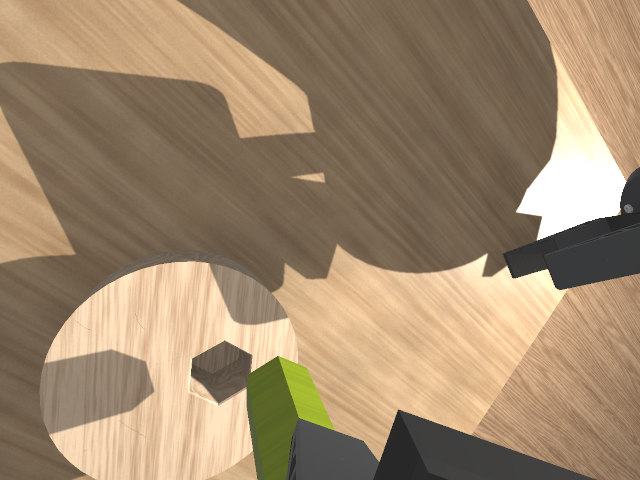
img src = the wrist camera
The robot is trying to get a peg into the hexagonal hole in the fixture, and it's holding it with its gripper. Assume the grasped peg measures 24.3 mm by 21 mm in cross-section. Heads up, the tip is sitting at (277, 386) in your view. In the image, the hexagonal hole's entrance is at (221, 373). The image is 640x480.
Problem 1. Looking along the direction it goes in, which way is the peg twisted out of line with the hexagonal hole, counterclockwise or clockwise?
It's twisted 6° counterclockwise out of line.

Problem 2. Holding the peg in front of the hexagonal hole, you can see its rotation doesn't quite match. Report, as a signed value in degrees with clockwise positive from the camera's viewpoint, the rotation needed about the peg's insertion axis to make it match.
+6 degrees

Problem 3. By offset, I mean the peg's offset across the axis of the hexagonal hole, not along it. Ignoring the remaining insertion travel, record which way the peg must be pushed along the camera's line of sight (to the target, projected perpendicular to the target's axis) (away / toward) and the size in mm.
Away, 1 mm

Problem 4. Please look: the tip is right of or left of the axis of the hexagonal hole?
Right

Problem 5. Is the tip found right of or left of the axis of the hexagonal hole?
Right

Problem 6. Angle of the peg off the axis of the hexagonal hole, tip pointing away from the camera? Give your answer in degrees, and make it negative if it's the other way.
-5

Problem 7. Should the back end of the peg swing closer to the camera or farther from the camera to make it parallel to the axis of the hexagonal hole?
Closer

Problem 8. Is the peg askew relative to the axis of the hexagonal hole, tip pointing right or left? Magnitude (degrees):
6 degrees right

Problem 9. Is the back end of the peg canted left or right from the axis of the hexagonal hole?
Left
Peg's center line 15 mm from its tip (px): (285, 416)
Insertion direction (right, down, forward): [-0.36, -0.13, 0.92]
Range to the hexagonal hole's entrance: 15.8 cm
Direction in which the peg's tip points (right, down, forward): [-0.29, -0.24, 0.93]
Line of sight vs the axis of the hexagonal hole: 29 degrees
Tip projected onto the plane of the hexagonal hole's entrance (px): (260, 352)
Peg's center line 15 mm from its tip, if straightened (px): (289, 411)
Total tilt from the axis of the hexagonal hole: 8 degrees
